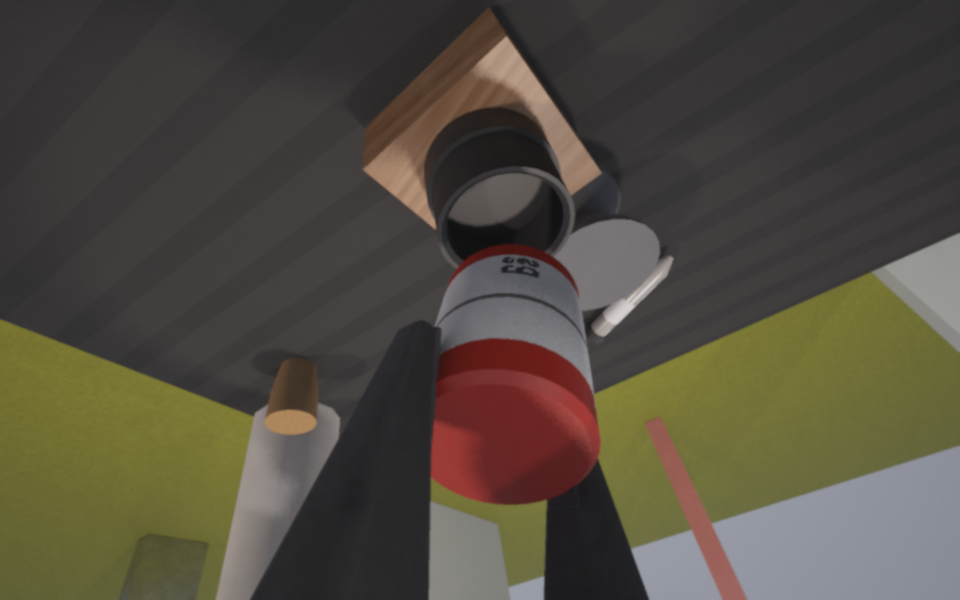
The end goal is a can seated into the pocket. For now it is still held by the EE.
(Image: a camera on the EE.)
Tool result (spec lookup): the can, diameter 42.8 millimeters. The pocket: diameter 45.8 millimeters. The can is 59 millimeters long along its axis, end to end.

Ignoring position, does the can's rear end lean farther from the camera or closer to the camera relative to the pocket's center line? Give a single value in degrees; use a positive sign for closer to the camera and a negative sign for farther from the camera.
18
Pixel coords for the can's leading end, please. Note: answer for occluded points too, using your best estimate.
[512, 301]
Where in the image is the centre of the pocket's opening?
[506, 229]
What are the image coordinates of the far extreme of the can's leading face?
[523, 347]
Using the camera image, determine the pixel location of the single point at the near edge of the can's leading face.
[499, 248]
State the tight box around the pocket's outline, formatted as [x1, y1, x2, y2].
[447, 176, 564, 273]
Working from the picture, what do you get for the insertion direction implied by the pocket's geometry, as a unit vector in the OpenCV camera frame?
[-0.15, -0.72, 0.67]
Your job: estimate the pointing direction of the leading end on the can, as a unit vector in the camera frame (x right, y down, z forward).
[0.11, -0.54, 0.84]
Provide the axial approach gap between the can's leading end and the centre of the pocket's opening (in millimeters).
37.0 mm
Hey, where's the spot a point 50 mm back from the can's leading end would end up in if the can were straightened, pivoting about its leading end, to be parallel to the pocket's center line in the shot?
[552, 446]
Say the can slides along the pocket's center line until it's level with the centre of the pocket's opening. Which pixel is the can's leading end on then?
[492, 231]
